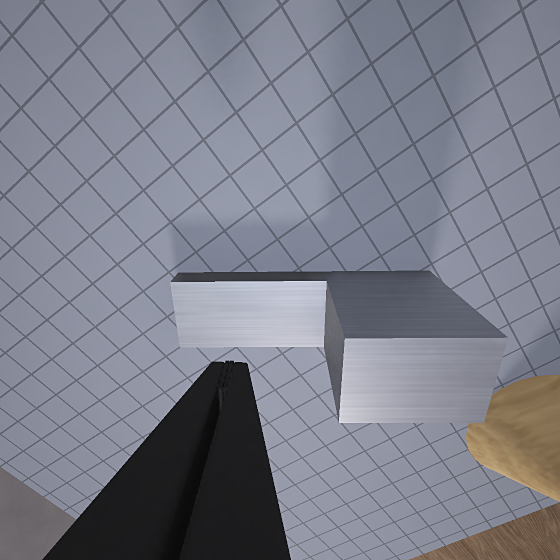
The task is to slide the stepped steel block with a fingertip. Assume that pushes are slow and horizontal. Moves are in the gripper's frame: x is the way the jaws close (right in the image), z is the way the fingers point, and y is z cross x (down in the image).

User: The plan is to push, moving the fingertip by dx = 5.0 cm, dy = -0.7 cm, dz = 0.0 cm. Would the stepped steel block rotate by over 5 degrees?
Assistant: No.

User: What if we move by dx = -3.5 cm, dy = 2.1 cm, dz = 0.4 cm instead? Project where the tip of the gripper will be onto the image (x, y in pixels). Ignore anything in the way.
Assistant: [148, 411]

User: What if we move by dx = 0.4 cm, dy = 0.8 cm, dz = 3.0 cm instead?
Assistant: [249, 350]

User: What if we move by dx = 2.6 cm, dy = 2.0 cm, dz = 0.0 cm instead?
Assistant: [297, 420]

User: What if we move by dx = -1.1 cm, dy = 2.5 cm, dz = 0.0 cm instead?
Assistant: [206, 427]

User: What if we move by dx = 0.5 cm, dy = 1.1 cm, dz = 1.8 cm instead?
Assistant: [248, 371]

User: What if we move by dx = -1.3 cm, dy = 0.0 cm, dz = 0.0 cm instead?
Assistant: [197, 377]

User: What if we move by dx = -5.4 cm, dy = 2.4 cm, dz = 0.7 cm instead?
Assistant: [107, 409]
